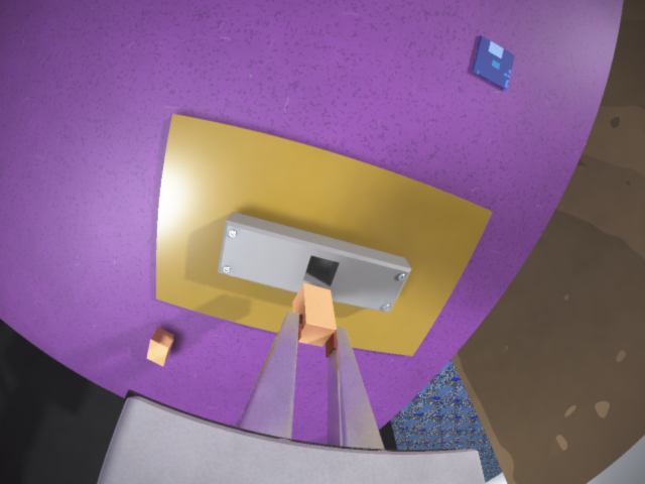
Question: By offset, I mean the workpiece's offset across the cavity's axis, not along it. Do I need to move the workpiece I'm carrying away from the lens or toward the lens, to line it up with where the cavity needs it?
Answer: I need to move it toward the lens.

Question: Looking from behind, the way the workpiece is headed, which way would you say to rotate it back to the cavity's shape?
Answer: Counterclockwise.

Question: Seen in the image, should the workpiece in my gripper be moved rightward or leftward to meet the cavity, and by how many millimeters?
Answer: Rightward, 6.0 mm

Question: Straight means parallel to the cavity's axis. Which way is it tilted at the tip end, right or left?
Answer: left

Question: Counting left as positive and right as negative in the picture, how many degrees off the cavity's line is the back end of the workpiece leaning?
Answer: -3°

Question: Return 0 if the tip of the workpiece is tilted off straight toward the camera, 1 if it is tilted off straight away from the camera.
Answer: 0

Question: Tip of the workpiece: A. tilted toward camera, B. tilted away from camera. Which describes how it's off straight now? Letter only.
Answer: A
